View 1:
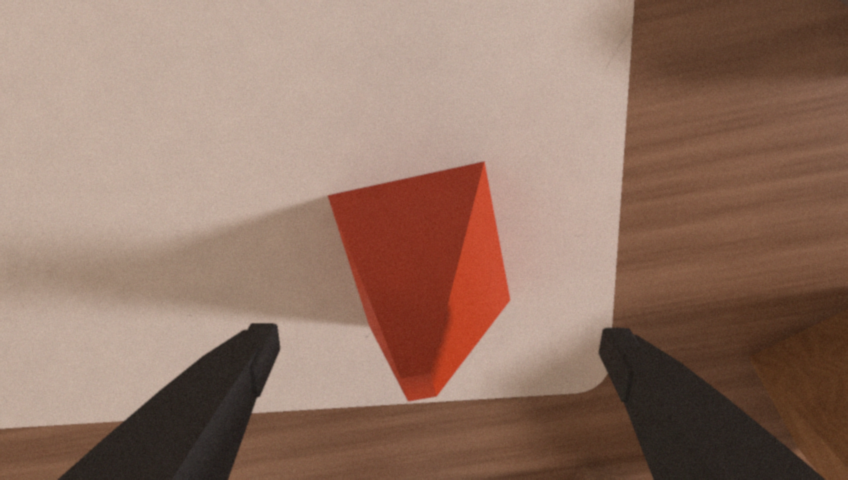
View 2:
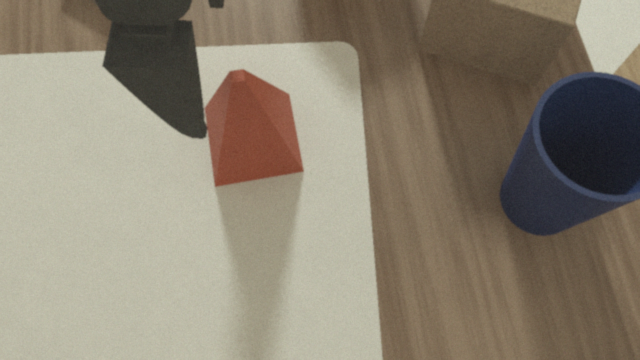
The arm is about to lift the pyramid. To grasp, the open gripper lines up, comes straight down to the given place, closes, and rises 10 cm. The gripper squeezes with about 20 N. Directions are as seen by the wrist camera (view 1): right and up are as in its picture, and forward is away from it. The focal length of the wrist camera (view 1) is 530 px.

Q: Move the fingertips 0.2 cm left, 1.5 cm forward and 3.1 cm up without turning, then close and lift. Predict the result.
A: The fingers miss it, and close on air.

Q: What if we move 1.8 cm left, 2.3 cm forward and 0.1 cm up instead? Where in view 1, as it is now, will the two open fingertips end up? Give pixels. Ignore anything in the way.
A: (235, 317) and (503, 321)

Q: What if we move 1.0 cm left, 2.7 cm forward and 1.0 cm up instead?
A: (268, 283) and (528, 286)

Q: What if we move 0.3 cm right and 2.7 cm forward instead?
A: (318, 318) and (577, 321)

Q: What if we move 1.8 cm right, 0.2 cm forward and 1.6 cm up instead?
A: (359, 262) and (675, 266)

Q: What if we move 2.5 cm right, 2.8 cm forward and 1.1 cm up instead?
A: (397, 277) and (656, 280)
